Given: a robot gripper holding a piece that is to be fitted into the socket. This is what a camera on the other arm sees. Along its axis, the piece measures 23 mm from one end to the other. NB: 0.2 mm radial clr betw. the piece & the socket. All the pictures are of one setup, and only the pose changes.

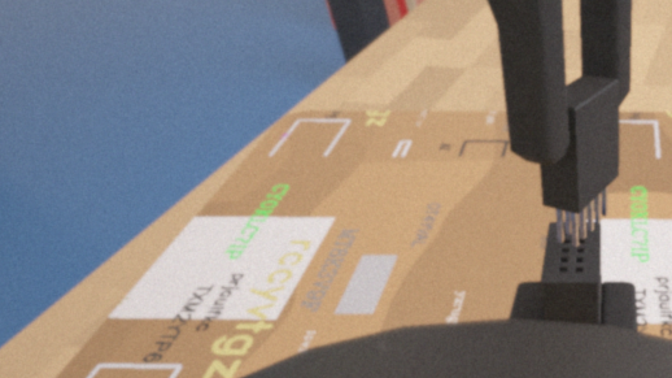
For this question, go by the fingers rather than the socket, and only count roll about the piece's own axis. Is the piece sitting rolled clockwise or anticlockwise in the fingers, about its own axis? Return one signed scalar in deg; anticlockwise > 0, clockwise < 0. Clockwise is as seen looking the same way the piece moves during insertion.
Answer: 0.0
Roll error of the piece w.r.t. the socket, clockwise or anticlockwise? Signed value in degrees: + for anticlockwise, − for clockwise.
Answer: -25.3
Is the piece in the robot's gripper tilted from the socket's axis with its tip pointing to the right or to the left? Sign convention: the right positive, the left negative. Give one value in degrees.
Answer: -0.1
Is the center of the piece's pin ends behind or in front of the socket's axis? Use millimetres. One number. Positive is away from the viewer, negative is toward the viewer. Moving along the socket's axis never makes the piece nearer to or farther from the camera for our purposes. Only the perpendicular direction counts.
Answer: -1.2

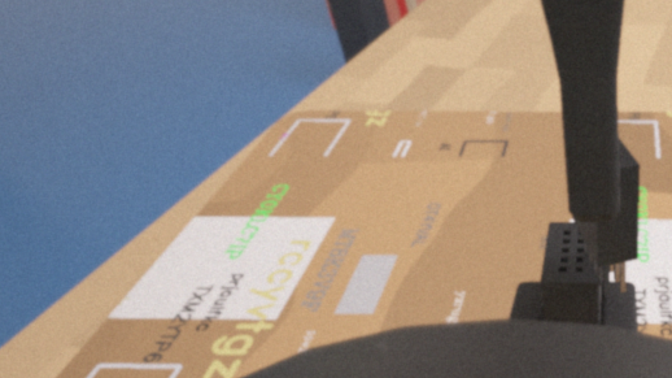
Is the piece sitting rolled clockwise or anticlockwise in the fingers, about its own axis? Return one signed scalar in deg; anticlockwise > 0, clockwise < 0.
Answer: 18.3
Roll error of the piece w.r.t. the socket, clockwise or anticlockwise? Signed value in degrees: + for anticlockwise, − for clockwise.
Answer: 18.6
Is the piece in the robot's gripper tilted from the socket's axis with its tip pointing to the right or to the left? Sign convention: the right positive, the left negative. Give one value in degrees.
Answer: 0.5
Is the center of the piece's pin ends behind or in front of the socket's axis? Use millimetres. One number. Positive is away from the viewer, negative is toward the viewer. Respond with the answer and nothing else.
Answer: -6.4

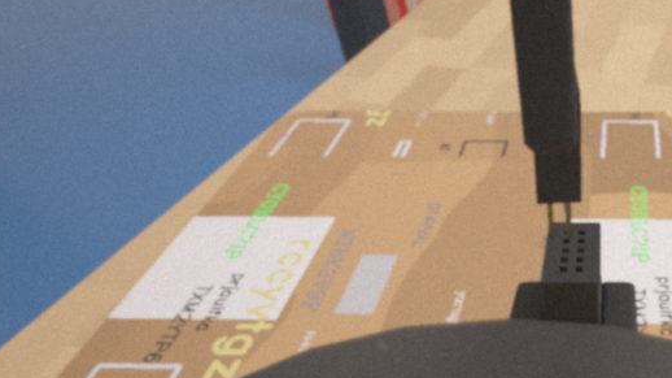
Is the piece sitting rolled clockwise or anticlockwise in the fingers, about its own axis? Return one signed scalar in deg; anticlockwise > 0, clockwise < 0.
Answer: 0.0
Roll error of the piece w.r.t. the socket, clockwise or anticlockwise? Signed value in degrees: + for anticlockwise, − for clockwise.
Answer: 6.7
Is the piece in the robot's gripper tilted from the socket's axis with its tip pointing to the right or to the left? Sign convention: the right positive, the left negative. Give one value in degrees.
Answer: -1.0
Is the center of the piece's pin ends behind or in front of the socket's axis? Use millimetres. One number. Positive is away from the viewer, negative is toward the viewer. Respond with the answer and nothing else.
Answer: -5.1

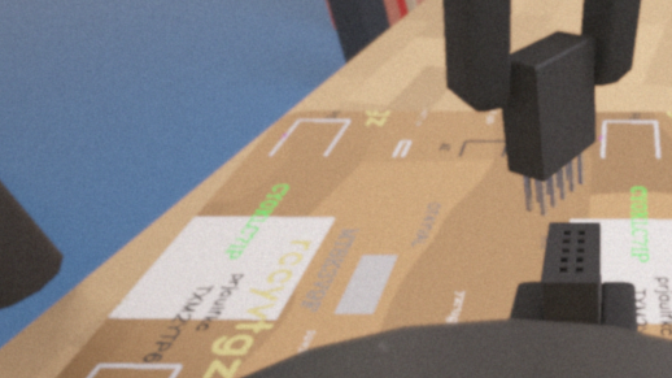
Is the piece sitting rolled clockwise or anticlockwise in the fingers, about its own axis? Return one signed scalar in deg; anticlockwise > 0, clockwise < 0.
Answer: 19.4
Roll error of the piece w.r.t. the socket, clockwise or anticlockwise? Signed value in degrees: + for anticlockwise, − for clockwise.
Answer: -29.4
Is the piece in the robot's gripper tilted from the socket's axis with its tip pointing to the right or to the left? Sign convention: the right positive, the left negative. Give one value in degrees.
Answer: 0.0
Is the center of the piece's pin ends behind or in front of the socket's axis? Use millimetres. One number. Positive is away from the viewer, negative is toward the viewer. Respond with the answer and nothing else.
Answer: -2.9

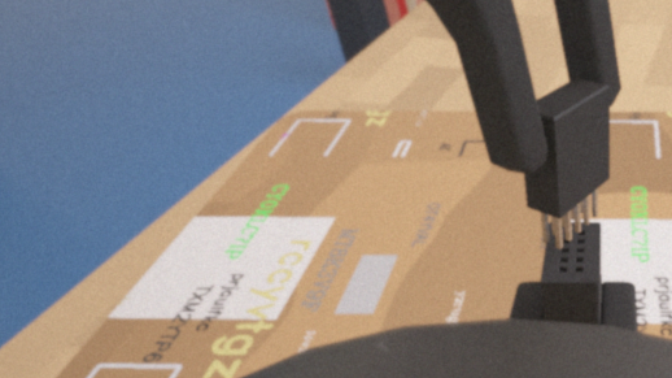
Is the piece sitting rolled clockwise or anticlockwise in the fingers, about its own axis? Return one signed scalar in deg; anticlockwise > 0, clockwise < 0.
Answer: -1.5
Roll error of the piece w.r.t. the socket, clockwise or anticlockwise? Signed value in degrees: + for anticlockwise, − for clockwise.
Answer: -31.5
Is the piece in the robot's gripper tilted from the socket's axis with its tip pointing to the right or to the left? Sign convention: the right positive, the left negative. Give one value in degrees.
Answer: 0.0
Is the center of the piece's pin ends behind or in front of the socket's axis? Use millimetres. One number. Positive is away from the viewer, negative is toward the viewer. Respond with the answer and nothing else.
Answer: -0.2

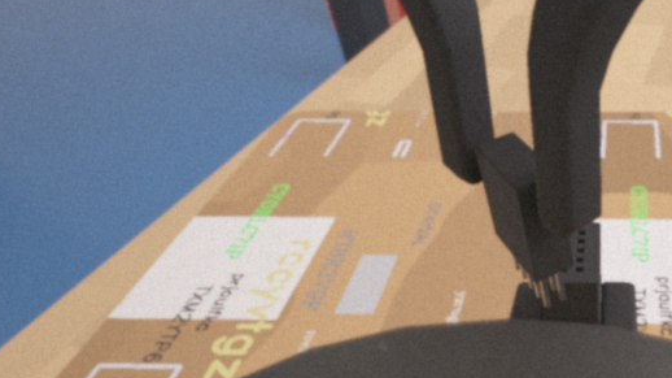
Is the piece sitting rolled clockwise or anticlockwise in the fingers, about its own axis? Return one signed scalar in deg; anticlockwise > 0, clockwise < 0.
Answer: -15.0
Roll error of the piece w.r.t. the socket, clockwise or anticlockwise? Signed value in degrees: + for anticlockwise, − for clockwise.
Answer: 32.1
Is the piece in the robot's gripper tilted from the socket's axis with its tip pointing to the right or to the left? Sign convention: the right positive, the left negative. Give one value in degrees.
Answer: 4.5
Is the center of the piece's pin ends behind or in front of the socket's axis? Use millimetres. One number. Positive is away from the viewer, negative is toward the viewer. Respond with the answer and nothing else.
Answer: -8.5

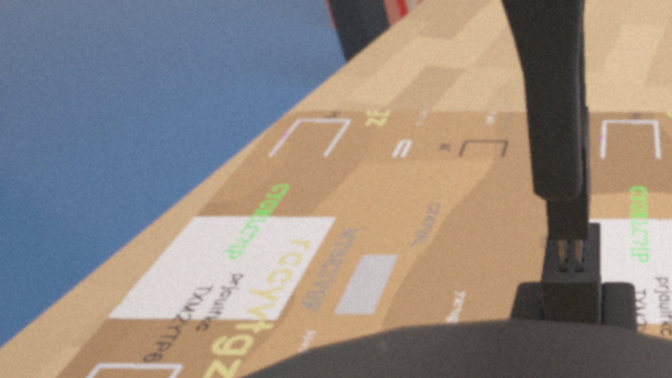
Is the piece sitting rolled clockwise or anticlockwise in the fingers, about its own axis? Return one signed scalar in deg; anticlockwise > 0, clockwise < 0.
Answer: 0.0
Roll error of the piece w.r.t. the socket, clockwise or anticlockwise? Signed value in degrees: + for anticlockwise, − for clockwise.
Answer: 0.0
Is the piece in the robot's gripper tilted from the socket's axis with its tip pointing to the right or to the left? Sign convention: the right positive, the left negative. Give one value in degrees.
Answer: 0.0
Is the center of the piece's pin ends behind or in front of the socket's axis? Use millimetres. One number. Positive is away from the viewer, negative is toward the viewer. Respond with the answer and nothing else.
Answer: 0.0
